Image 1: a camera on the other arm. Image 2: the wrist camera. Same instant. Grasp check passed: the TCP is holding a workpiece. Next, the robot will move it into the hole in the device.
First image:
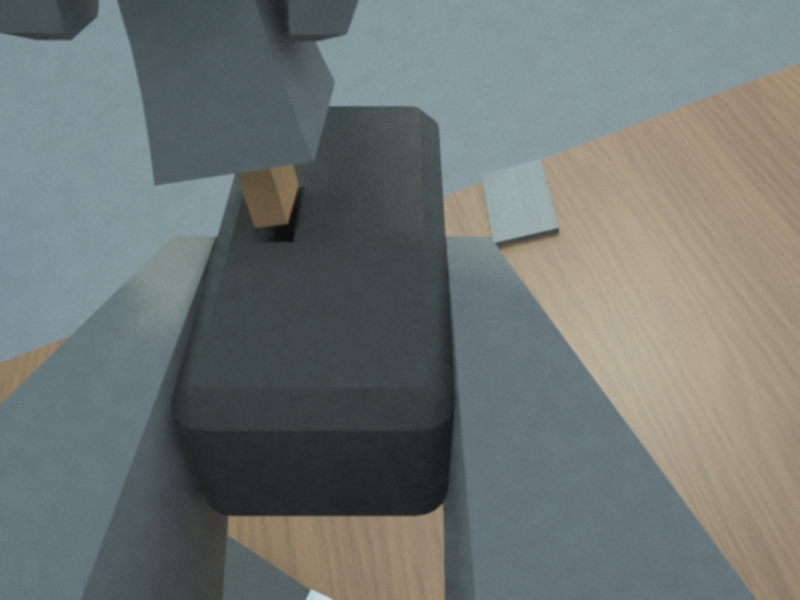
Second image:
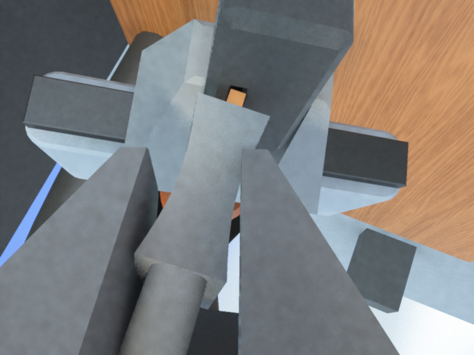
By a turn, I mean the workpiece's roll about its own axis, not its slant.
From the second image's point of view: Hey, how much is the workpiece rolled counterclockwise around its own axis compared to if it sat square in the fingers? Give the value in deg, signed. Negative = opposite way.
-12
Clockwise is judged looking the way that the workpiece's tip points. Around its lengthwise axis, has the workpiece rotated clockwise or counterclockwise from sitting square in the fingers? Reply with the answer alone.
clockwise
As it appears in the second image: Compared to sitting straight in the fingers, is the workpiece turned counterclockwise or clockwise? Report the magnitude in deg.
clockwise, 12°
